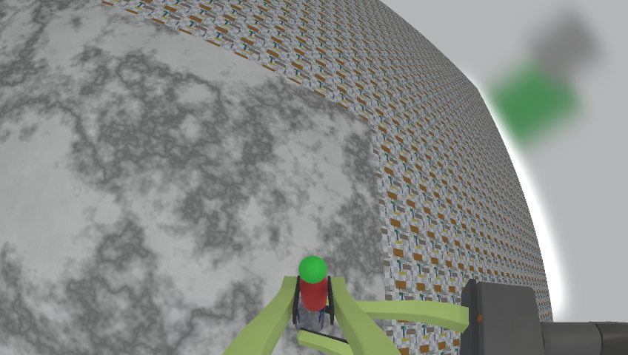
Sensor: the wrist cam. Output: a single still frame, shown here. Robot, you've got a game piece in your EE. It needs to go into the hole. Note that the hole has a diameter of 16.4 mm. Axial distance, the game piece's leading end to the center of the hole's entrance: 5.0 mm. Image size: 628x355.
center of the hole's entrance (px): x=309, y=306
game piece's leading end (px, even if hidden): x=314, y=300
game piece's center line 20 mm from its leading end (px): x=313, y=287
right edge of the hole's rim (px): x=321, y=306
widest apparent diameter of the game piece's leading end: 24 px
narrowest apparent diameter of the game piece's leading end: 21 px
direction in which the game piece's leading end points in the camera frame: [0.02, 0.73, 0.68]
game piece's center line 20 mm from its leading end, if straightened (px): x=314, y=282
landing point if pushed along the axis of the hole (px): x=314, y=304
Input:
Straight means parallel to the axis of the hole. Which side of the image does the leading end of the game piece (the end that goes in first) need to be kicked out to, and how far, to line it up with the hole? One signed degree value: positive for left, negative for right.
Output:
2°
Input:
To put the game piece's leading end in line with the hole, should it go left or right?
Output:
left
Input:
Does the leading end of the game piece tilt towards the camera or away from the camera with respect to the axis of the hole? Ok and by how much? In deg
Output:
10° away
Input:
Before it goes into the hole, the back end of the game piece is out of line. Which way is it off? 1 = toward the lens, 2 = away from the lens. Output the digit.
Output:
1
